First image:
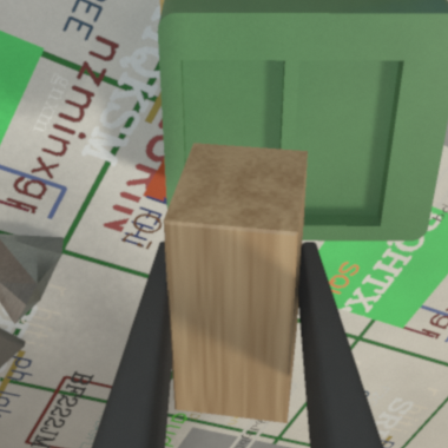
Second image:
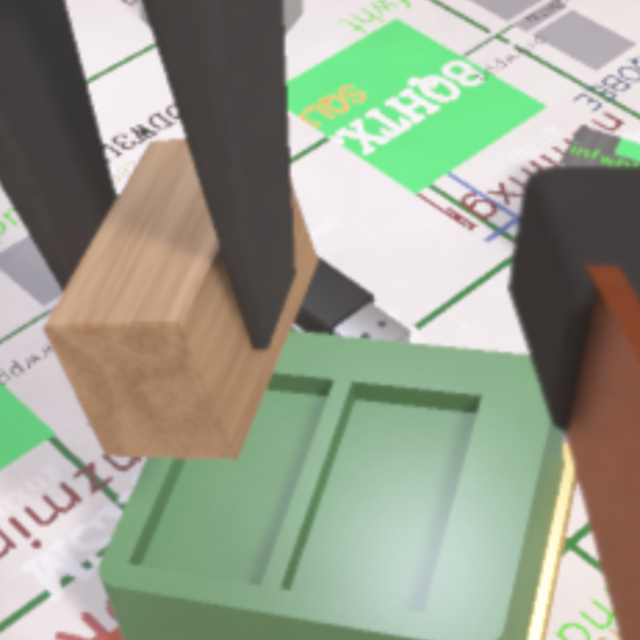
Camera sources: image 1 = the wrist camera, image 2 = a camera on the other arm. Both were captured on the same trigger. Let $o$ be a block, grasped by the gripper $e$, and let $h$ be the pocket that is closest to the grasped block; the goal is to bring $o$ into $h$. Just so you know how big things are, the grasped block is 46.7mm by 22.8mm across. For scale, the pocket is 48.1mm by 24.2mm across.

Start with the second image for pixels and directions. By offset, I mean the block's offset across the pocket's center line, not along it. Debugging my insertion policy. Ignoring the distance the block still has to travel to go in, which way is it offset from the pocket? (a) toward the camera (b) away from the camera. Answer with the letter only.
a
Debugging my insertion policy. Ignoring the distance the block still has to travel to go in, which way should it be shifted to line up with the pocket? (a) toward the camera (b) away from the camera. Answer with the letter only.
b
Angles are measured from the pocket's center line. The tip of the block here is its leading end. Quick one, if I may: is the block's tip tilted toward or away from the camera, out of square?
Toward
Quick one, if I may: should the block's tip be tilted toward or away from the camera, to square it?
Away
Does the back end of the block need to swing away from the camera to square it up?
No
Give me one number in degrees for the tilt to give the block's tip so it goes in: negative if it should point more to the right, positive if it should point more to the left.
+7°
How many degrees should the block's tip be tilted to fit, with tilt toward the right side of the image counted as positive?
-7°
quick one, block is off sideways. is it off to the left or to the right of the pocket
to the right
